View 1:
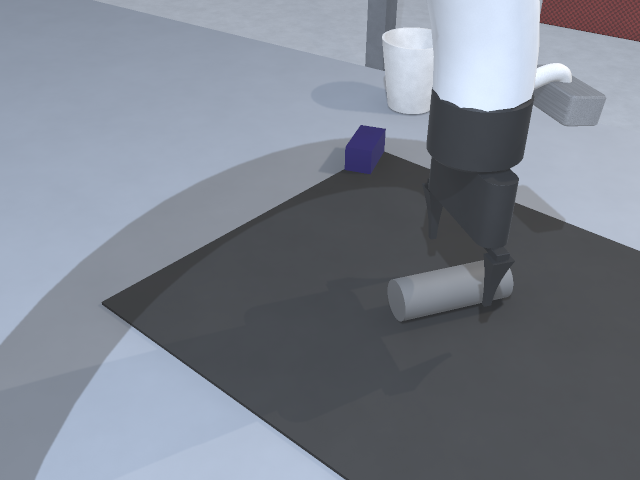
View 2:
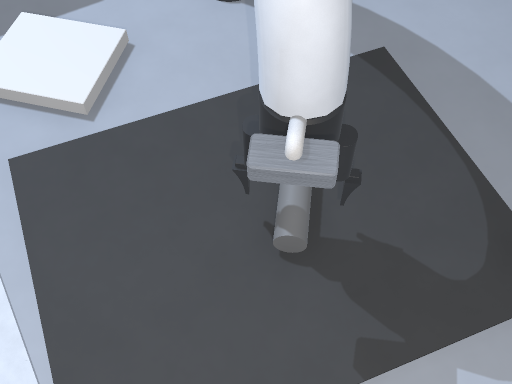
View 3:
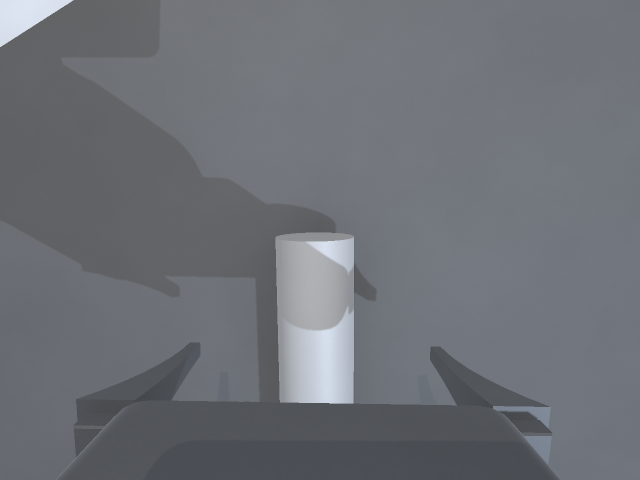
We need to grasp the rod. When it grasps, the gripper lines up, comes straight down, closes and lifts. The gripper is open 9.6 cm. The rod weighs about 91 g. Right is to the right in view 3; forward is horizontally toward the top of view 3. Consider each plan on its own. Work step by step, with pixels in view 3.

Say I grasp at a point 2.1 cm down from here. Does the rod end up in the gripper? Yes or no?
Open fingertips: (215, 329) and (415, 332)
Their height above the table: 1.6 cm
Way in: clear.
The fingers overlap it by 2.0 cm from their tips.
Width at the pads: 3.5 cm
Once gripped, the pads press on it head-on.
Weight: about 91 g
Center of mass: (316, 342), 0.5 cm horizontally from the middle of where it's gripped
The pads can hold that.
Answer: Yes

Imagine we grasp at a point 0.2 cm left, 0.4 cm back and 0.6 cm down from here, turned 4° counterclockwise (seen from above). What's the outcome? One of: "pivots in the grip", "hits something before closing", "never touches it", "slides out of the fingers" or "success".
Open fingertips: (201, 357) and (421, 348)
Their height above the table: 3.1 cm
Way in: clear.
The fingers overlap it by 0.5 cm from their tips.
They meet a corner or a slope.
That's too steep for friction to hold.
Answer: slides out of the fingers
